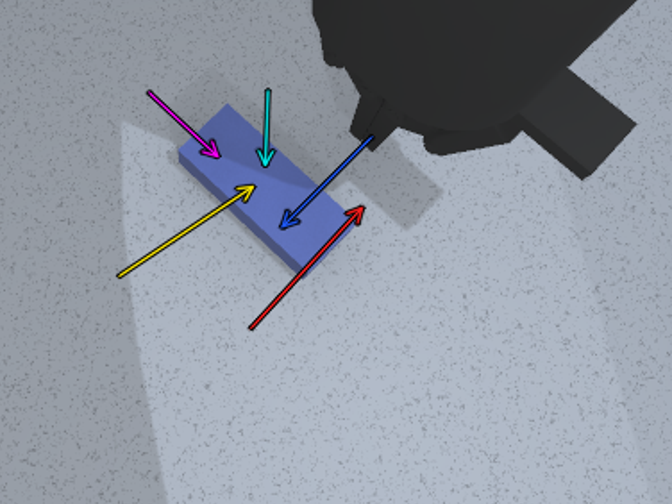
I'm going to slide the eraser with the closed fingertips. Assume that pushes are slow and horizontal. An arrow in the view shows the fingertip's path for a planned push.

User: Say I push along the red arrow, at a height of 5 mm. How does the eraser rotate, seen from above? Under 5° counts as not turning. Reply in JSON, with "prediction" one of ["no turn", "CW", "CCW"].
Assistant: {"prediction": "CCW"}
